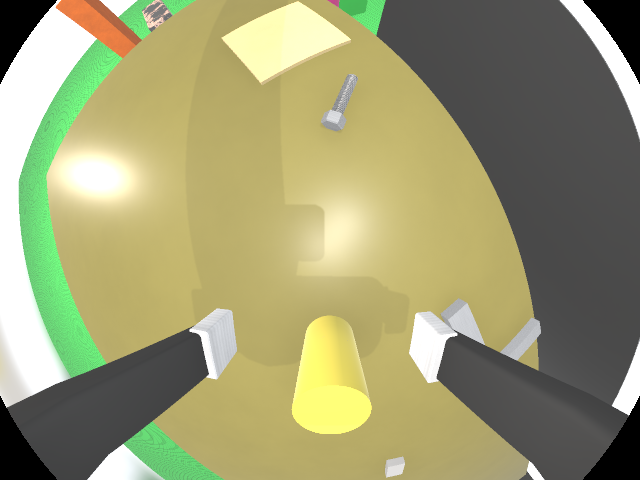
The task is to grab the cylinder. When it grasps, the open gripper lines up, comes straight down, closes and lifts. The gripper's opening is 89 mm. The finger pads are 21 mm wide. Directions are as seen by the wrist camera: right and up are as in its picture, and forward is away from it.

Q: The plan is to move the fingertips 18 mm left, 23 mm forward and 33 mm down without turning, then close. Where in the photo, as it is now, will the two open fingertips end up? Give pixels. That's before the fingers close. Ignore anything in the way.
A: (227, 360) and (365, 368)

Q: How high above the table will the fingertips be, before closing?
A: 48 mm

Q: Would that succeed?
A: Yes.
